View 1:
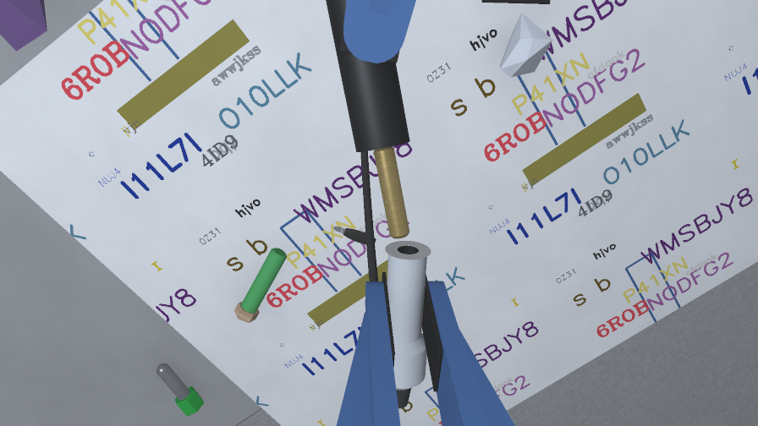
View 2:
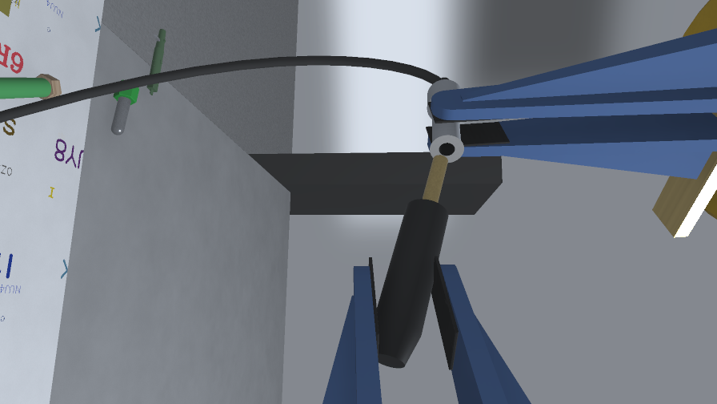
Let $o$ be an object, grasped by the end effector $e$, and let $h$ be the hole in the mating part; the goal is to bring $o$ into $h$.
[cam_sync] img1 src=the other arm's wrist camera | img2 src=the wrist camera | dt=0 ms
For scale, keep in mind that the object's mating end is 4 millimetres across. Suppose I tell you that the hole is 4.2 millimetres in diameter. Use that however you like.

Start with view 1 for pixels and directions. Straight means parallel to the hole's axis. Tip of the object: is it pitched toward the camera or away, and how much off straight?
Toward, 9.1°
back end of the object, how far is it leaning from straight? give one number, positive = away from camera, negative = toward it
+9.1°
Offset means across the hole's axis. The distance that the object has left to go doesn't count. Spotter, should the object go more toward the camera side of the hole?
Yes
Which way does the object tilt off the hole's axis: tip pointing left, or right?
right
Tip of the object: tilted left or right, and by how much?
Right by 13.6°
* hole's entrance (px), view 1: (408, 250)
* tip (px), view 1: (400, 236)
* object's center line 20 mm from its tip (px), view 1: (381, 136)
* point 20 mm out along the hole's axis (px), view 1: (414, 150)
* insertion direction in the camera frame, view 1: [-0.04, 0.94, 0.35]
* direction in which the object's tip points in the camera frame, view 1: [0.19, 0.97, 0.18]
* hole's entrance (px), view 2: (446, 149)
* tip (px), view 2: (441, 158)
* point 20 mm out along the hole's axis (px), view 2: (448, 198)
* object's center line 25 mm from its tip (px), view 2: (420, 235)
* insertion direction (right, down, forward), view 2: [0.11, -0.66, 0.74]
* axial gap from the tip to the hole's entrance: 2.2 mm
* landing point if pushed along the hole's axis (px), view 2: (440, 153)
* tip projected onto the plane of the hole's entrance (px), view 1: (399, 247)
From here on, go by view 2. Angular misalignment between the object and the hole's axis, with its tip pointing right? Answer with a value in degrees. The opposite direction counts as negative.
12.0
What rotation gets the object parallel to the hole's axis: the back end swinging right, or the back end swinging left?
right
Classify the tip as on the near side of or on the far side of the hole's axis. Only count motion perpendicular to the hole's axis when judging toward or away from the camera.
far side
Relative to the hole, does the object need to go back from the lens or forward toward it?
Forward toward the lens, 1.3 mm.
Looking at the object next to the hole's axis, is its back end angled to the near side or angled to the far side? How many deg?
11.1° to the far side
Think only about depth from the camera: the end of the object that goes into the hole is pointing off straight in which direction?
Toward the camera
